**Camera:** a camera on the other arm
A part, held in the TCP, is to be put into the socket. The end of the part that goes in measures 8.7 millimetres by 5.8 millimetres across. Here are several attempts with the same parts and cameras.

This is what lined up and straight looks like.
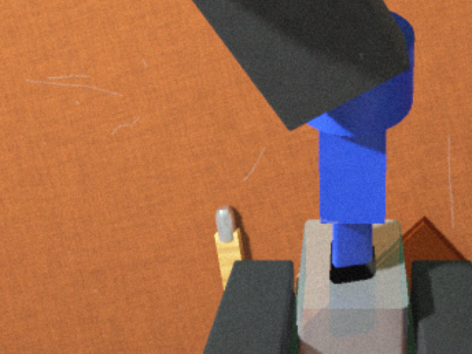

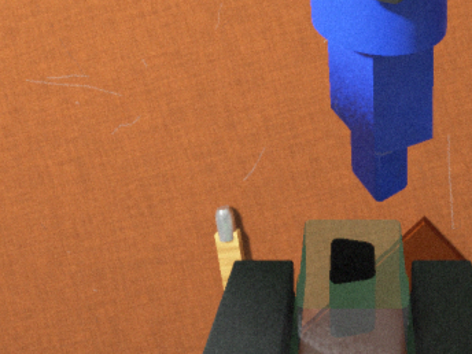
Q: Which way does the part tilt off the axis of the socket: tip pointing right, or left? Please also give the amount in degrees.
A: Right, 1.6°
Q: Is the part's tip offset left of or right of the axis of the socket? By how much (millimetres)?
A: Right, 4 mm
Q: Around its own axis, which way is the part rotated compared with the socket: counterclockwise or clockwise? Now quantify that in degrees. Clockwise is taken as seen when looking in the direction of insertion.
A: Counterclockwise, 26.4°

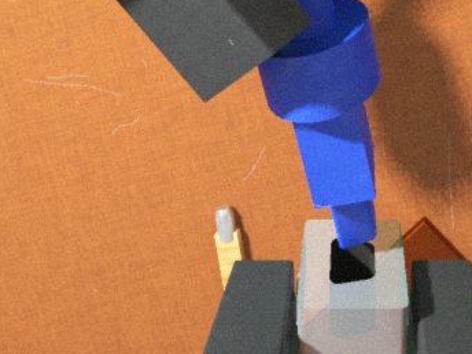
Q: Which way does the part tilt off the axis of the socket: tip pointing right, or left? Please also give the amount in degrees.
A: Right, 11.5°
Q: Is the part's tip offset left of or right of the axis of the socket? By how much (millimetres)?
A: Right, 1 mm
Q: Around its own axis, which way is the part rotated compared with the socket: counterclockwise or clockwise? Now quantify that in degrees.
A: Clockwise, 0.2°

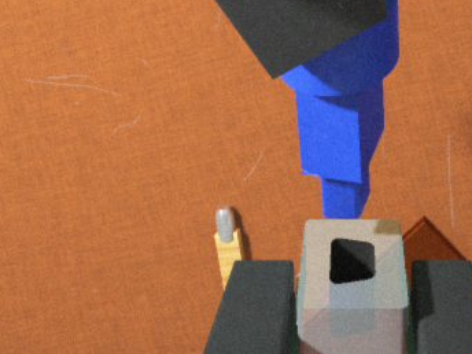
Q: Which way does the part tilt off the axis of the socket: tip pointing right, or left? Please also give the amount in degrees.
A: Right, 2.6°
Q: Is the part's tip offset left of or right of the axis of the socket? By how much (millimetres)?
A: Left, 1 mm
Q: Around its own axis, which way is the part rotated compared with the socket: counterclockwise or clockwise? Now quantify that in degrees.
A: Clockwise, 16.5°

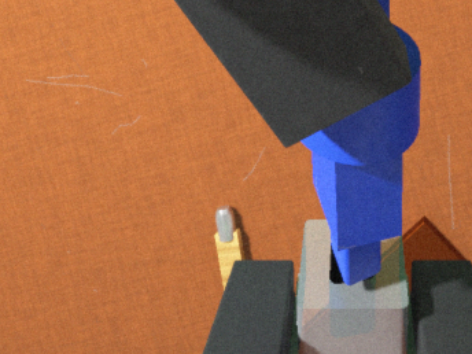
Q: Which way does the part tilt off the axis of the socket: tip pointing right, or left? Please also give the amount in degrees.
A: Right, 1.1°
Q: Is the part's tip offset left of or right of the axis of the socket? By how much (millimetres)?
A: Right, 1 mm
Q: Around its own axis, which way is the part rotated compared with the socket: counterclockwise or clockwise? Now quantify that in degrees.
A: Counterclockwise, 16.6°

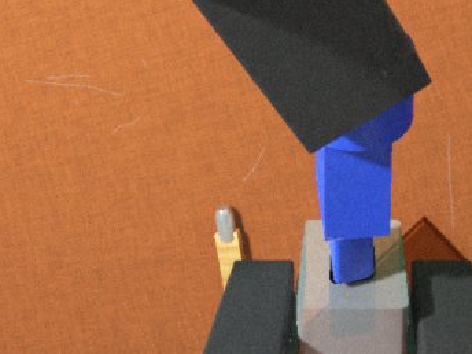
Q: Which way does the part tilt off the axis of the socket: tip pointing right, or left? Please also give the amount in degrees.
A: Left, 0.2°
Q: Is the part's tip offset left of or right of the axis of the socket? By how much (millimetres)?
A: 0 mm
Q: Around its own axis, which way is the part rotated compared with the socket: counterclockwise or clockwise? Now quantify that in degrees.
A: Counterclockwise, 7.8°

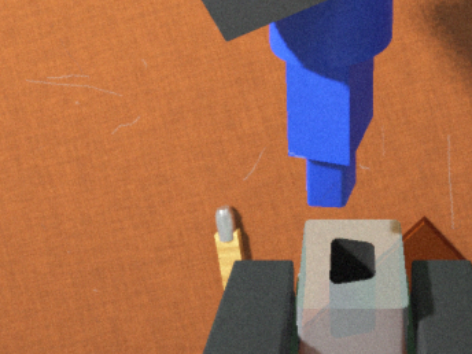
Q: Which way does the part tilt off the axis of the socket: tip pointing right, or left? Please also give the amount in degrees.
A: Left, 0.2°
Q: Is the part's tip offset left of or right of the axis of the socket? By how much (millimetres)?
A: Left, 3 mm
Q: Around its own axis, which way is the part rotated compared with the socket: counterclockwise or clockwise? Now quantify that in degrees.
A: Clockwise, 15.5°

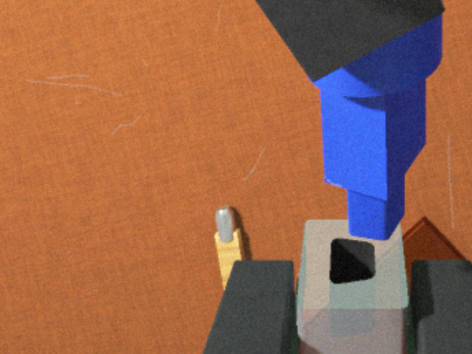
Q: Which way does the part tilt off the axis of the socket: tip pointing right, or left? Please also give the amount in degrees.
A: Right, 1.8°
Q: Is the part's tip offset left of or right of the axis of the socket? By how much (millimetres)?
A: Right, 4 mm
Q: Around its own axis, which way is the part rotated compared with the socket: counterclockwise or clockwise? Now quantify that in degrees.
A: Clockwise, 26.8°
